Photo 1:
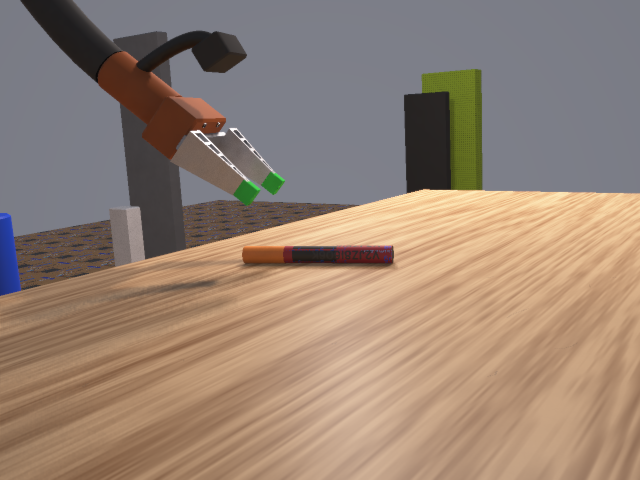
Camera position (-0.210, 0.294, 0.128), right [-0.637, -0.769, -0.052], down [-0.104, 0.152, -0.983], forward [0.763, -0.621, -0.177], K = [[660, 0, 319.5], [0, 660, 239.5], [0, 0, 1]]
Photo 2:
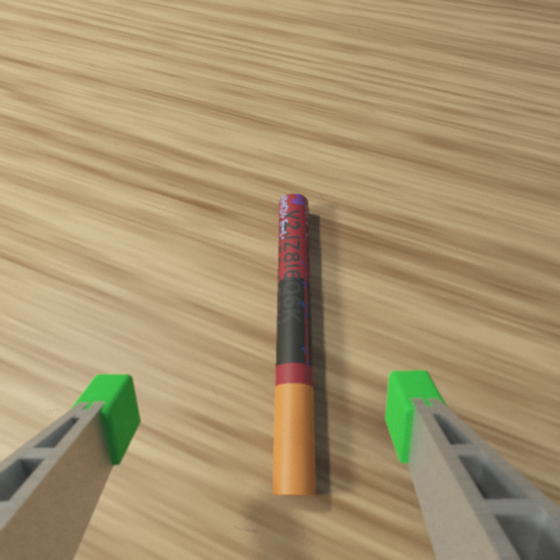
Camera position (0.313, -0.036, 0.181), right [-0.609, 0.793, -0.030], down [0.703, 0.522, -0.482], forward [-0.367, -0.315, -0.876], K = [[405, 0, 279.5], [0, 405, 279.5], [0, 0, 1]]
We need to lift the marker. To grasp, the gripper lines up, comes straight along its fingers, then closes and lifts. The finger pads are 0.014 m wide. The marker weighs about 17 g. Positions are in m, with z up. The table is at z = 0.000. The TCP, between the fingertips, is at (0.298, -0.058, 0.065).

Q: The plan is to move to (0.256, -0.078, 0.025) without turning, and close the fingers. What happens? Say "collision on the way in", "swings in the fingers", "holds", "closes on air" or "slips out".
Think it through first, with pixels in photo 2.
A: Open fingertips: (211, 312) and (378, 309)
Their height above the table: 0.025 m
Way in: clear.
Between the pads: nothing. They close 0.005 m to the side of it.
Answer: closes on air

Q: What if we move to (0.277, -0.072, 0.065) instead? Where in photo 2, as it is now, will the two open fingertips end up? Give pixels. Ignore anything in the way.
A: (157, 318) and (382, 314)

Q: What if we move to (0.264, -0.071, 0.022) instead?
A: (211, 337) and (380, 334)

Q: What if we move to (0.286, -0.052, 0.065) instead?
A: (182, 378) and (426, 375)
